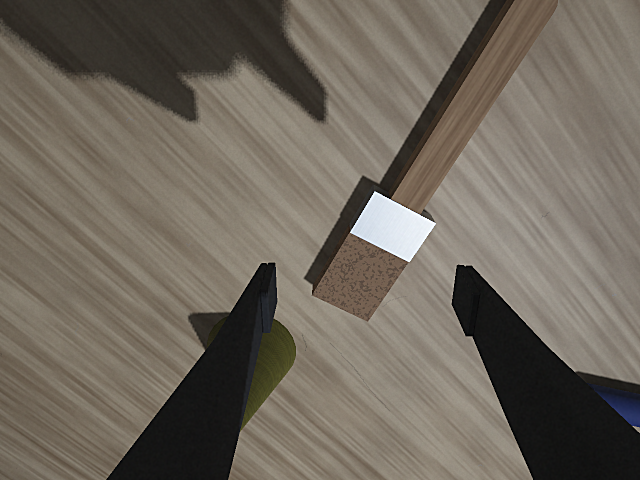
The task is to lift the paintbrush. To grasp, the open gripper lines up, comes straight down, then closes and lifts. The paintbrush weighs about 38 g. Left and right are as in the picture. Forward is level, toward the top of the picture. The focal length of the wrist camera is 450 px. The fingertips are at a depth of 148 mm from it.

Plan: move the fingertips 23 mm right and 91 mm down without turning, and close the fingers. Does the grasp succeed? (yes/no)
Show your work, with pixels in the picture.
Open fingertips: [343, 197] and [457, 197]
Their height above the table: 15 mm
Way in: clear.
Between the pads: nothing. They close 2 mm short of it.
Answer: no

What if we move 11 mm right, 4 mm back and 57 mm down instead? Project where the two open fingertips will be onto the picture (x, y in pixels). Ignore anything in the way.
[317, 230] and [447, 231]

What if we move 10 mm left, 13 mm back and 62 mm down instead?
[272, 241] and [396, 242]
